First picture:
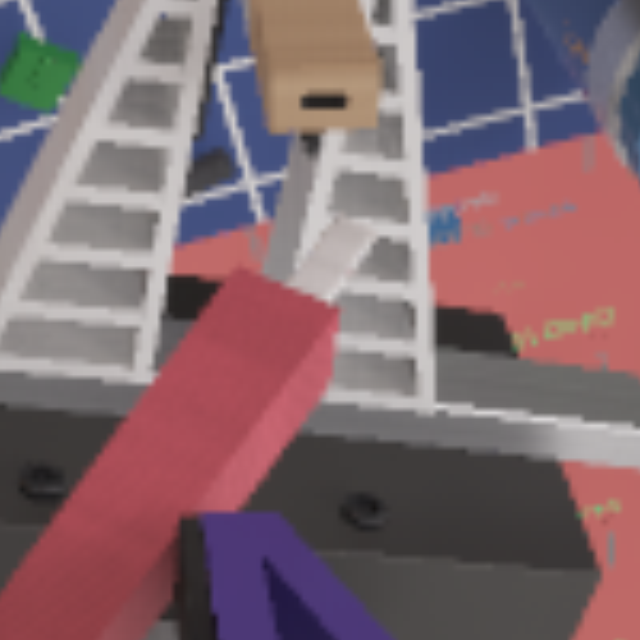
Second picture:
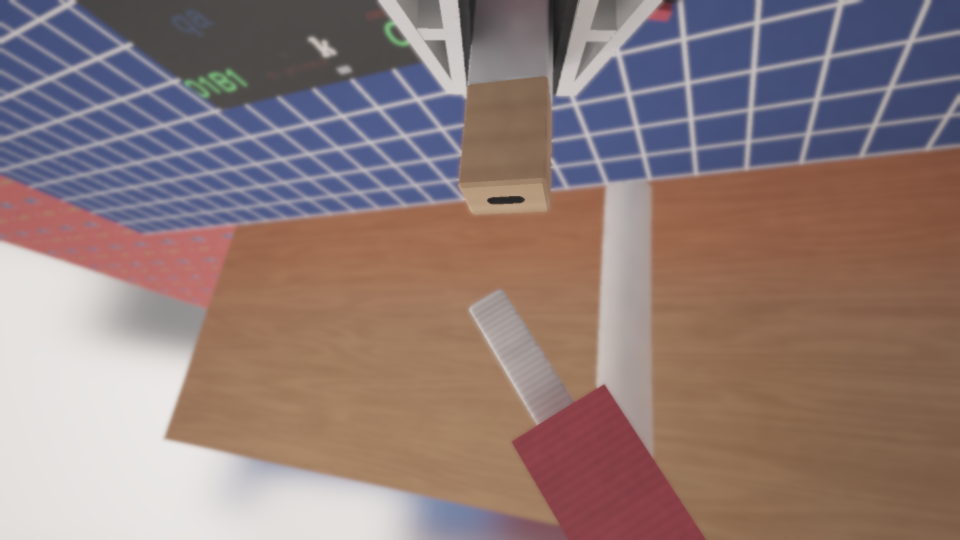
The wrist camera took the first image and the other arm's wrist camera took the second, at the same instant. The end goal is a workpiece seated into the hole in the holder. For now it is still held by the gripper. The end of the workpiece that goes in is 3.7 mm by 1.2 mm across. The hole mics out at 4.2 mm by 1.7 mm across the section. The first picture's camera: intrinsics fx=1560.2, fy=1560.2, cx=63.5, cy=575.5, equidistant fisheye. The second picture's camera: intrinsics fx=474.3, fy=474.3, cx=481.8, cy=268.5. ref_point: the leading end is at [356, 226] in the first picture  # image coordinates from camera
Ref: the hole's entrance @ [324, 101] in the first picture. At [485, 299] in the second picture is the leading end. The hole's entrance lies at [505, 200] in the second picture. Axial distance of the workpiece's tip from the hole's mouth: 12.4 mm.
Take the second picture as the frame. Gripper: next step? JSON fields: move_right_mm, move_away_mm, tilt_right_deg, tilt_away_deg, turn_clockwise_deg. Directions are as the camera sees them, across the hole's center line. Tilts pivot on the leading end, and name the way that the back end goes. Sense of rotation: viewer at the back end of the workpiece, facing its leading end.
{"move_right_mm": 1.5, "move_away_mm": 2.9, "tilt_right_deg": -33, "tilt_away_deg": 9, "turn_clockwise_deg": -3}
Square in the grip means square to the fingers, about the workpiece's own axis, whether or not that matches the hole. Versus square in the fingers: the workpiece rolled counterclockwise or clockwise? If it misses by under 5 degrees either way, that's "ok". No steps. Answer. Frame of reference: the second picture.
ok
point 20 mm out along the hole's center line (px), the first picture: [363, 261]
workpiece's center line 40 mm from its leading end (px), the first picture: [87, 596]
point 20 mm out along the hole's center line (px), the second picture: [496, 386]
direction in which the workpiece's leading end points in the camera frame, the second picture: [-0.48, -0.76, 0.43]
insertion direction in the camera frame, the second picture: [0.06, -0.93, 0.36]
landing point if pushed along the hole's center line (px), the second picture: [492, 185]
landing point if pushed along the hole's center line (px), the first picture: [333, 131]
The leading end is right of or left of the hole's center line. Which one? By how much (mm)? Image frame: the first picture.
0 mm
